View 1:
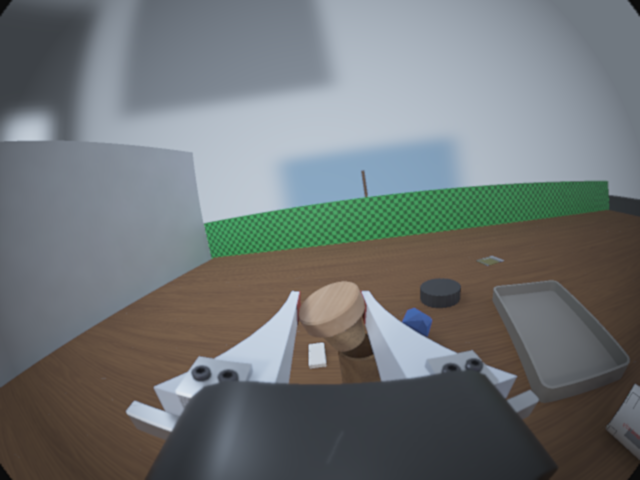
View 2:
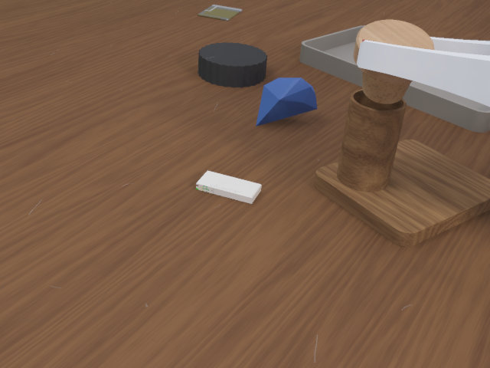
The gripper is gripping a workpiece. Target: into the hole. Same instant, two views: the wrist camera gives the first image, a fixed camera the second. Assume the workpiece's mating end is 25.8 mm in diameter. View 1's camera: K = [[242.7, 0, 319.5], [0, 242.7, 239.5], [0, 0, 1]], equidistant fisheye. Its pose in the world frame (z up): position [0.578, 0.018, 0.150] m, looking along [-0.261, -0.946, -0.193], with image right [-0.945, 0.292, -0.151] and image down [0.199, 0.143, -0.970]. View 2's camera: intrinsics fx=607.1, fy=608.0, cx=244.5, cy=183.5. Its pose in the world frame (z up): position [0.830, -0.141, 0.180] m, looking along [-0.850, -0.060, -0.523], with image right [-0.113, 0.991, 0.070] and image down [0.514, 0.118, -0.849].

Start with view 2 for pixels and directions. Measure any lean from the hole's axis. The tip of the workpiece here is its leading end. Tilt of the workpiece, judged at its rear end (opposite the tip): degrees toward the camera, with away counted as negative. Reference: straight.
18°

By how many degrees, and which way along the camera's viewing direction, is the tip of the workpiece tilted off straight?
18° away from the camera

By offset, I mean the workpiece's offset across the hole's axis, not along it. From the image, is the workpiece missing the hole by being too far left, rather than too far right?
No

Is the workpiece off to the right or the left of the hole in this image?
The right

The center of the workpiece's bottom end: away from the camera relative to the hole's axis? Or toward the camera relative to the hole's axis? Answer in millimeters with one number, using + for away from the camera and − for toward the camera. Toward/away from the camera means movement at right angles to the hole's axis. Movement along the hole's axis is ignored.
-7

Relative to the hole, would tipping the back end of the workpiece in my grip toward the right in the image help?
No

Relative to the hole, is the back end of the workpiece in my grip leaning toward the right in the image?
Yes
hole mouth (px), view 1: (360,345)
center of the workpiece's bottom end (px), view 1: (348,338)
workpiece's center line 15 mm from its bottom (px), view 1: (338,320)
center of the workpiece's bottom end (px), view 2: (383,90)
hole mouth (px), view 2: (378,99)
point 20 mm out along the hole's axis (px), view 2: (385,62)
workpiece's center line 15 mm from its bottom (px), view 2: (389,66)
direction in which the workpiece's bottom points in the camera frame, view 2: [-0.02, 0.65, 0.76]
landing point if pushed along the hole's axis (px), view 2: (380,105)
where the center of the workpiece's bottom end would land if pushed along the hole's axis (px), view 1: (349,349)

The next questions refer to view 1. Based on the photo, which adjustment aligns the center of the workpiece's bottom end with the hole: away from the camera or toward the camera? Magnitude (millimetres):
3 mm away

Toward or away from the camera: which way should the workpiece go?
Away from the camera
